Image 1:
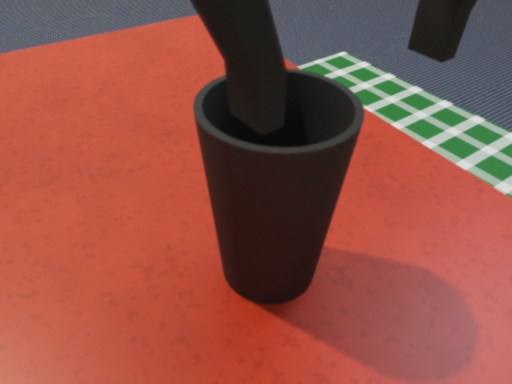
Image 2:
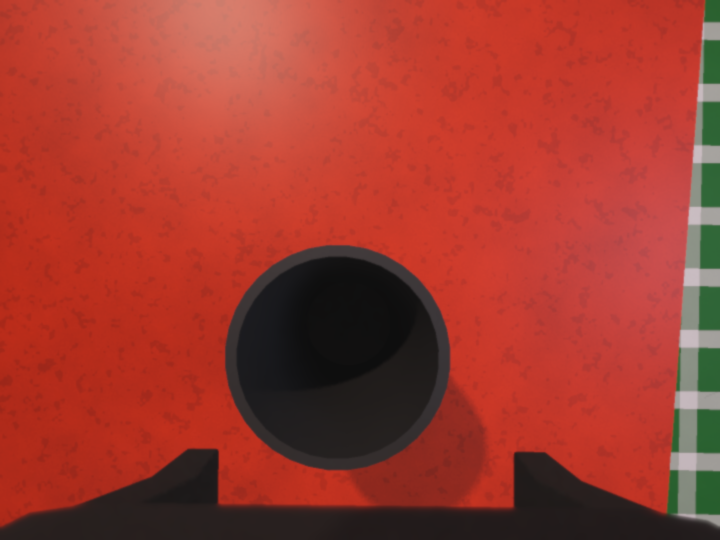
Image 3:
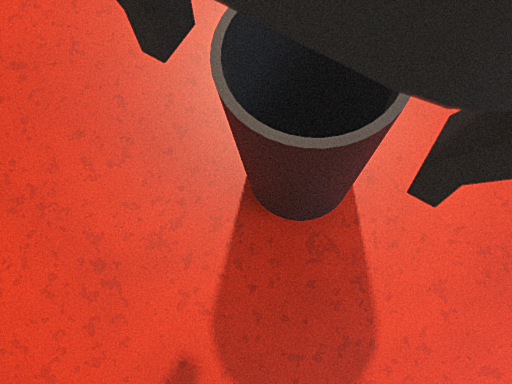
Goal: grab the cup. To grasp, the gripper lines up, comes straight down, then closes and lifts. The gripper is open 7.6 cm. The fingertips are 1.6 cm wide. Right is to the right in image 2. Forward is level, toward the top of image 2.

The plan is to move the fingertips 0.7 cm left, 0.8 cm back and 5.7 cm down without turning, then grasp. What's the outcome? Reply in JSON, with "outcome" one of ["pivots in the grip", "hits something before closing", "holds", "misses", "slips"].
{"outcome": "slips"}

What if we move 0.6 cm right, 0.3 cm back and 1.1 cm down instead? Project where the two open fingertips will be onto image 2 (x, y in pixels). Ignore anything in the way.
(250, 472) and (522, 475)
